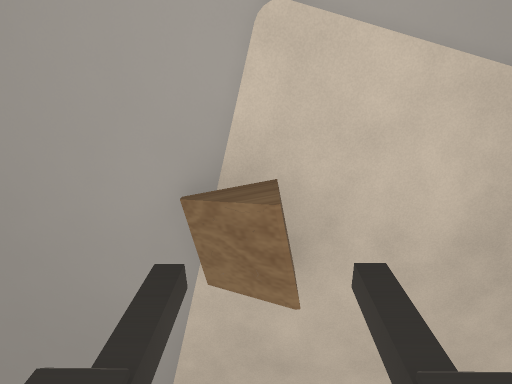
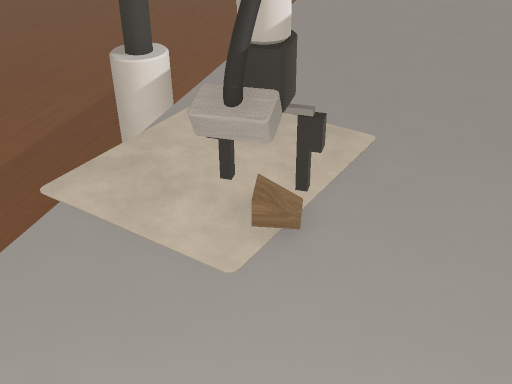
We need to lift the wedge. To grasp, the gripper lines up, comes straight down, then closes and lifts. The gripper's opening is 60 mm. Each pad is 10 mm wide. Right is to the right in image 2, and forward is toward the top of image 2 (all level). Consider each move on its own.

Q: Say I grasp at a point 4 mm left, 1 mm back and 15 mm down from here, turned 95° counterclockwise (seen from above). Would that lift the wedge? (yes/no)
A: yes

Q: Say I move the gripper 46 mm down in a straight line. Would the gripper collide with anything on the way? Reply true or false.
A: true

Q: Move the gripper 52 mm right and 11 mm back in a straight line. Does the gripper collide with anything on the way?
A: No
